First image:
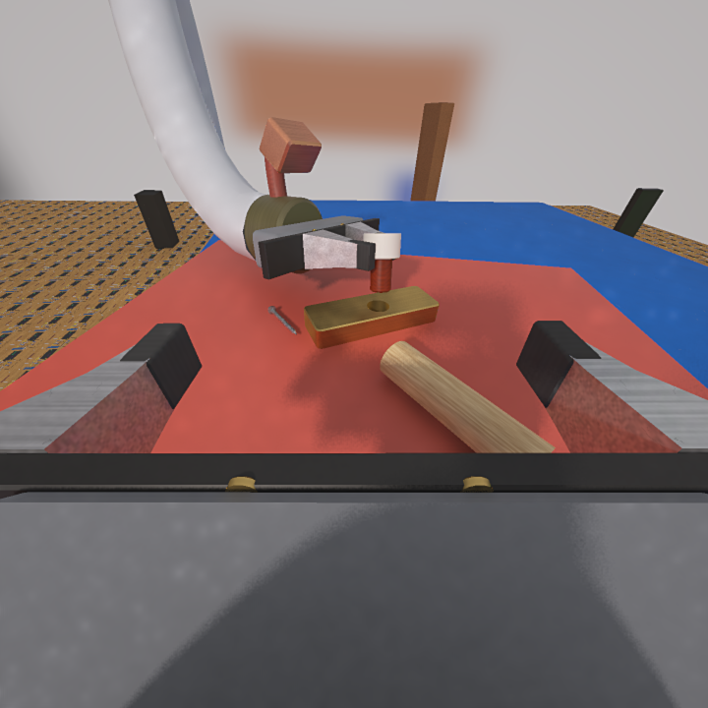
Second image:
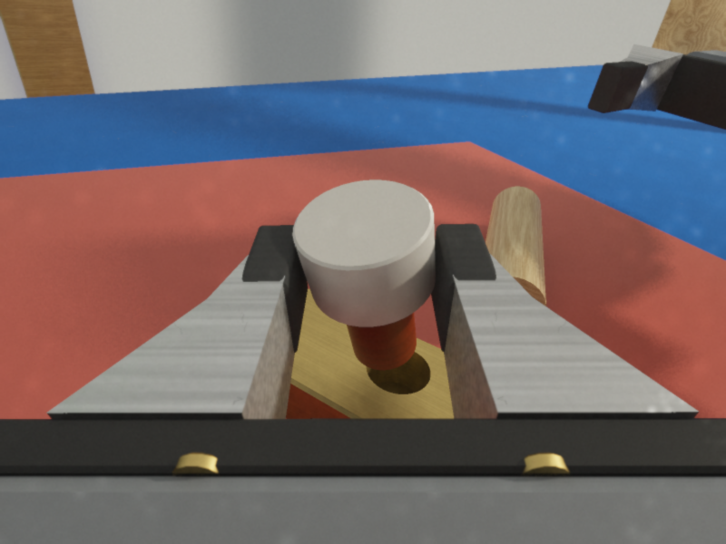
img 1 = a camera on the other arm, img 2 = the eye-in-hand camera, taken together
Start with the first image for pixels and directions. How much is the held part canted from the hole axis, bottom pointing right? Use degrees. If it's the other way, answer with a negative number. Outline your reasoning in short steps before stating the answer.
Bottom at [380, 291]
30 mm back along its center line: [381, 247]
If it were straight, that would be at [384, 250]
The difference has a component of 3.1 px left
At about 1.48 px/mm, that's 3.1 / 1.48 = 2.1 mm
Its tail end leans asin(2.1 / 30) = 4° that way, so its bottom points right
=> 4
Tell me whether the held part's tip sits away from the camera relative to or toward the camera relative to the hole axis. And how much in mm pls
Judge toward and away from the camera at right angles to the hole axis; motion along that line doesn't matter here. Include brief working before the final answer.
The first image: bottom at [380, 291], hole at [378, 305]
The second image: bottom at [385, 345], hole at [398, 368]
Let g be the gap along the axis, d the offset away from the first image's camera, and s the offset to the right in the first image
s ≈ 0.5 mm
In the first image it looks 10.8 mm out along the axis: 0.87 g + 0.5 d = 10.8
In the second image it looks 4.8 mm out along the axis: 0.71 g - 0.45 d + 0.55 s = 4.8
Solving: g = 9.5 mm, d = 5.0 mm
=> away, 5.0 mm
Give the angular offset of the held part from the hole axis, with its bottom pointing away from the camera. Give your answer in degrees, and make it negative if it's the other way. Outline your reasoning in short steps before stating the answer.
Bottom at [380, 291]
30 mm back along its center line: [381, 247]
If it were straight, that would be at [384, 250]
The difference has a component of 4.5 px away from the camera
At about 0.52 px/mm, that's 4.5 / 0.52 = 8.7 mm
Its tail end leans asin(8.7 / 30) = 17° that way, so its bottom points toward the camera
=> -17
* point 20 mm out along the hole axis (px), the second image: [409, 308]
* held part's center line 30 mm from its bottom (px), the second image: [368, 255]
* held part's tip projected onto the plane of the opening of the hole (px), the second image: [380, 373]
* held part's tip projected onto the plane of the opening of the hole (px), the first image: [379, 302]
